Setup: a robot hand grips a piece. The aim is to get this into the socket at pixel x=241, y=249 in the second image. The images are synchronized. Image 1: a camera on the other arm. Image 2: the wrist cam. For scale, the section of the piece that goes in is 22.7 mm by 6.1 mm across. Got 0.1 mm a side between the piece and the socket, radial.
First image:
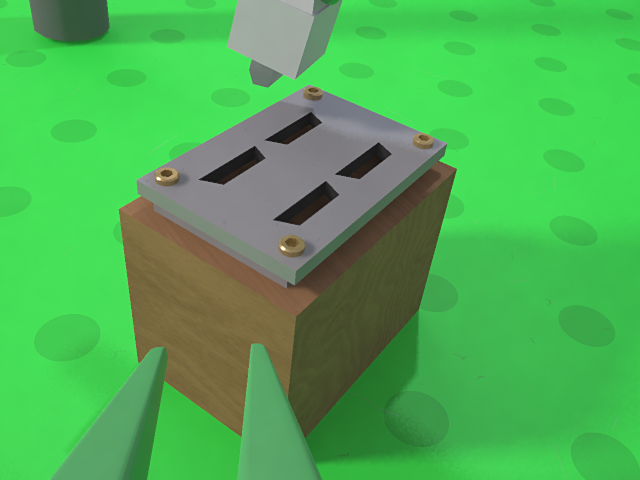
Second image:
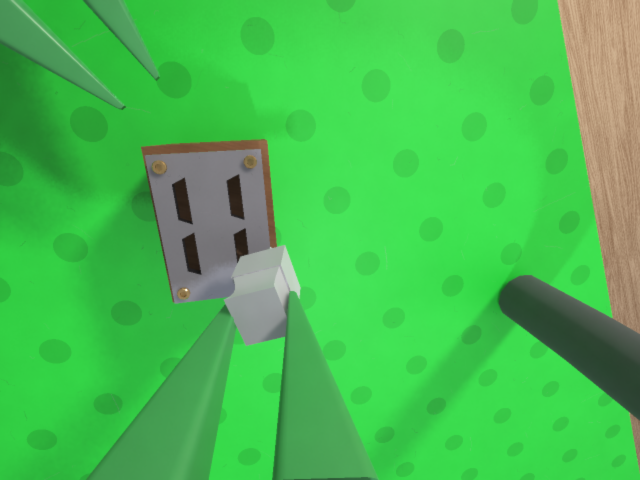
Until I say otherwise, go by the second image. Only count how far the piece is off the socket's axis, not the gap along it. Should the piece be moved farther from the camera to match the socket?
No
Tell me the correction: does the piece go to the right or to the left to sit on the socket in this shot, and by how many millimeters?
To the left, 15.8 millimeters
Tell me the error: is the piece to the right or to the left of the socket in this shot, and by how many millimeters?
To the right, 15.8 millimeters
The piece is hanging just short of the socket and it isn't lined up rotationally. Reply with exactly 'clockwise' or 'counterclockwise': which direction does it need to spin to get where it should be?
clockwise
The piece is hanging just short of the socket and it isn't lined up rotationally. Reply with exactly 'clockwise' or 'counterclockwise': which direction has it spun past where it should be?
counterclockwise
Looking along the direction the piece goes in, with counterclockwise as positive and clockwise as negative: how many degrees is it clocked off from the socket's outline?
14°
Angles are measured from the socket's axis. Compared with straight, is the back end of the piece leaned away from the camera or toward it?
Away from the camera
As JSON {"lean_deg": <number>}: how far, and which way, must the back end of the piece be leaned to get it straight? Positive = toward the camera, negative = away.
{"lean_deg": 7}
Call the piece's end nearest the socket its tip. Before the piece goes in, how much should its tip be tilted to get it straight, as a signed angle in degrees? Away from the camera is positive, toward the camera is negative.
+7°
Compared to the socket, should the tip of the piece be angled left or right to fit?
Left.
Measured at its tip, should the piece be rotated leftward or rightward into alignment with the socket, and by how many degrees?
Leftward, 9°
